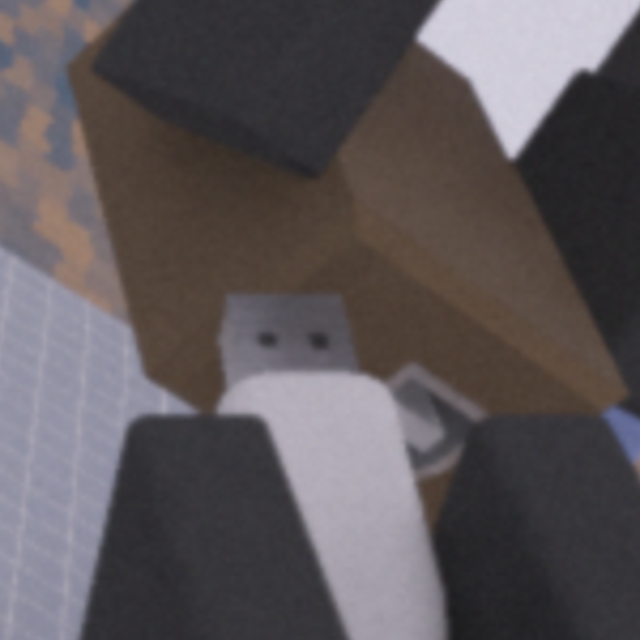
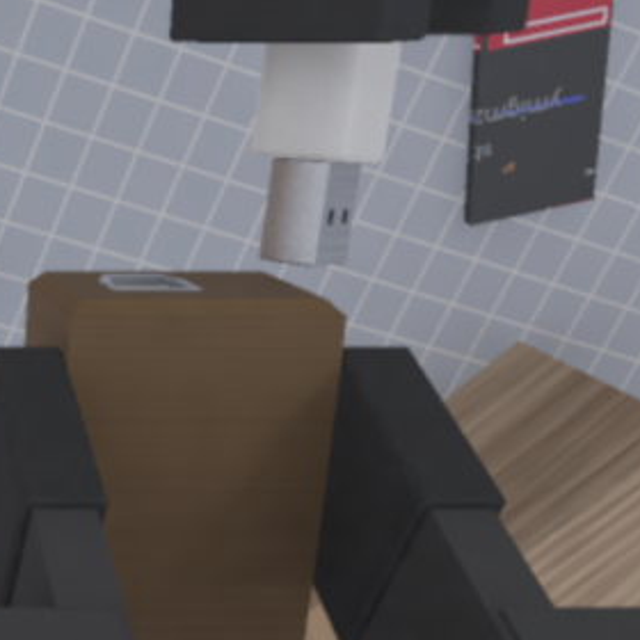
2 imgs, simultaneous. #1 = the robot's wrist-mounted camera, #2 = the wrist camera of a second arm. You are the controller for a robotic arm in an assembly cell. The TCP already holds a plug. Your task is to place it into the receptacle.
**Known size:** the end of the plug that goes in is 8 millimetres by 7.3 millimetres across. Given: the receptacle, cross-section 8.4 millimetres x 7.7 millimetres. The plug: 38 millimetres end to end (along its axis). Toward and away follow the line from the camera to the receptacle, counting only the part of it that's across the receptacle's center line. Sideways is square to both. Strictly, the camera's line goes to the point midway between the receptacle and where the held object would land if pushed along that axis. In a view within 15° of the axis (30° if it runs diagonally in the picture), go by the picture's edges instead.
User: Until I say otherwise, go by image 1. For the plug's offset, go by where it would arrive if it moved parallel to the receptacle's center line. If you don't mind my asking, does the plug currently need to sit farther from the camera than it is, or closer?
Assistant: farther
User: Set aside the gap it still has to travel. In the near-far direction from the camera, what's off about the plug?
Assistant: It's too near the camera.
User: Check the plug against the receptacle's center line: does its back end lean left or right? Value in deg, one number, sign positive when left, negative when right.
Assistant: 4
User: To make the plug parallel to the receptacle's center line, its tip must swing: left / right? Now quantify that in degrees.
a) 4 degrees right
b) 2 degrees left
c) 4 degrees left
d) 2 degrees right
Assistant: c
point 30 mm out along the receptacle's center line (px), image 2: (166, 23)
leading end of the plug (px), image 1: (276, 331)
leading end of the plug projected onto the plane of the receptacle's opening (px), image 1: (268, 308)
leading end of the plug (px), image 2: (299, 261)
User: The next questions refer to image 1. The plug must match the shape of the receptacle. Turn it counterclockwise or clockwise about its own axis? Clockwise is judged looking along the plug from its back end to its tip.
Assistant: clockwise
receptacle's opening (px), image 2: (144, 282)
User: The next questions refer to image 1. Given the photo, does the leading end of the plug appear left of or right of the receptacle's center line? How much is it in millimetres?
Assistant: 6.5 mm left
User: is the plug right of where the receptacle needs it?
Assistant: no
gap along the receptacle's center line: 2.8 mm
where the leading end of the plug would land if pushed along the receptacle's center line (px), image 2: (296, 285)
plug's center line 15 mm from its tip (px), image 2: (318, 133)
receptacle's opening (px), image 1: (408, 431)
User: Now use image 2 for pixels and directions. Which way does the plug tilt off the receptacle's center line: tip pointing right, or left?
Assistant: left
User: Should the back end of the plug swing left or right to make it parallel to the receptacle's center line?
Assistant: left
